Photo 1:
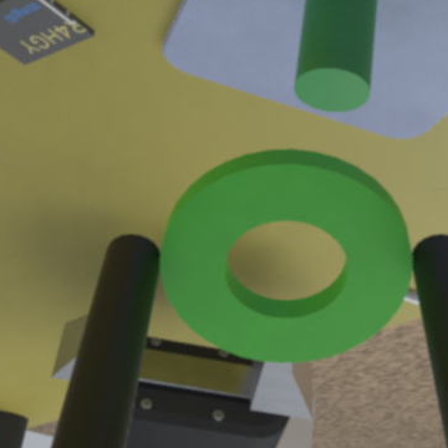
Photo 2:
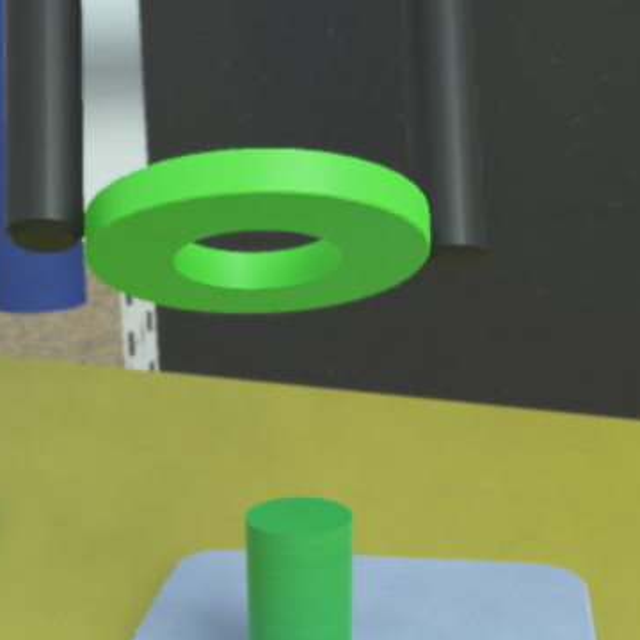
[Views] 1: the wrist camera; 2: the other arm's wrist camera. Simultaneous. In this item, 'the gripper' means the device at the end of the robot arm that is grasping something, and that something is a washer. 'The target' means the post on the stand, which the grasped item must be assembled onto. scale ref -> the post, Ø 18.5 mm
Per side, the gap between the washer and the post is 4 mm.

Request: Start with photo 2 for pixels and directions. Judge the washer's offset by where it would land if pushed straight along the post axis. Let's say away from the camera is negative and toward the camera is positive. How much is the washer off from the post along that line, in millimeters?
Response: +1.8 mm
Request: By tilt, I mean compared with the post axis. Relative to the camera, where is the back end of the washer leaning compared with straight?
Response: Away from the camera
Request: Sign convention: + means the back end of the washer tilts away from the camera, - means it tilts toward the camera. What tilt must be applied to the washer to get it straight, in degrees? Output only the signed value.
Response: -29
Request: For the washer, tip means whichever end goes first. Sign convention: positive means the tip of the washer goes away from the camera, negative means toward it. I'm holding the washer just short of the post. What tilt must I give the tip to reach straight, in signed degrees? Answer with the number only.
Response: 29
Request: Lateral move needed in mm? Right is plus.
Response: 6.0 mm
